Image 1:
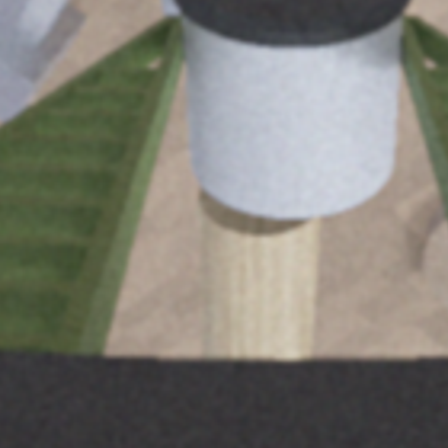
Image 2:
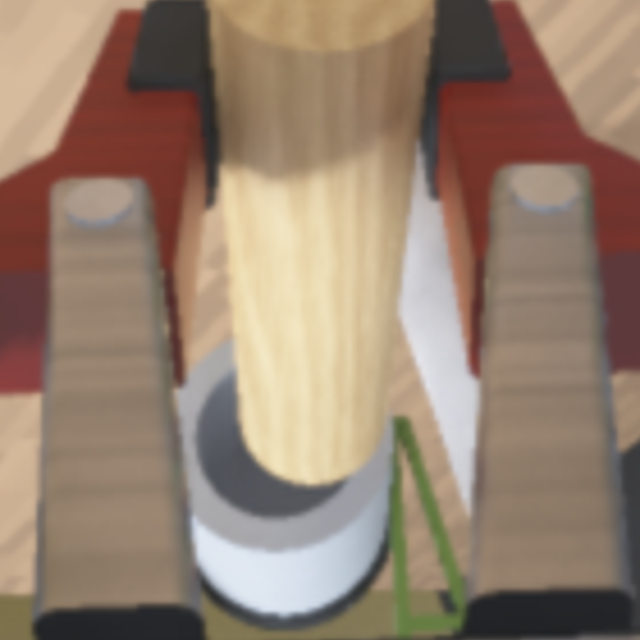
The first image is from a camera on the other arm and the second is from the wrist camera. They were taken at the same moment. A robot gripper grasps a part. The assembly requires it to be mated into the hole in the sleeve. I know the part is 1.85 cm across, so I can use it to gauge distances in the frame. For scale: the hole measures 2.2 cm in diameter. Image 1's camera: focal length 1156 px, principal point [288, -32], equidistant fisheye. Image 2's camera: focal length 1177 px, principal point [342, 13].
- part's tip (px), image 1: [259, 195]
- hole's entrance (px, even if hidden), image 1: [291, 154]
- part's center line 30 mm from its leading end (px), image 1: [256, 330]
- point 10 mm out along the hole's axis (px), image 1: [291, 207]
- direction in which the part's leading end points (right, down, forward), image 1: [0.03, -0.87, -0.49]
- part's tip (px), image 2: [313, 411]
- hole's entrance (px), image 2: [278, 432]
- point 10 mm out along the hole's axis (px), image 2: [275, 400]
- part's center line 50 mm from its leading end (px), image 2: [318, 171]
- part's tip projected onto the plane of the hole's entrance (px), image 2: [314, 434]
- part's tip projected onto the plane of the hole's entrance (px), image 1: [259, 156]
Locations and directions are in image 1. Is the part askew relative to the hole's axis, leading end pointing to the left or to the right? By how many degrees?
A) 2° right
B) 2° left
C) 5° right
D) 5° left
A
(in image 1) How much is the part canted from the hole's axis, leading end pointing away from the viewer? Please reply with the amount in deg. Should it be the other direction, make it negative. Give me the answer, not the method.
-3
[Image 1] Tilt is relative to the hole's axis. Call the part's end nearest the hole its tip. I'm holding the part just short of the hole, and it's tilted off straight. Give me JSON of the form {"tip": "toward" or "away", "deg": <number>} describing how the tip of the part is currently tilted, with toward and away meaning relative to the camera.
{"tip": "toward", "deg": 3}
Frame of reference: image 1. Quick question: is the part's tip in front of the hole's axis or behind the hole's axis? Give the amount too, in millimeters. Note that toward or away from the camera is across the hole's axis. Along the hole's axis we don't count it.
in front, 0.4 mm
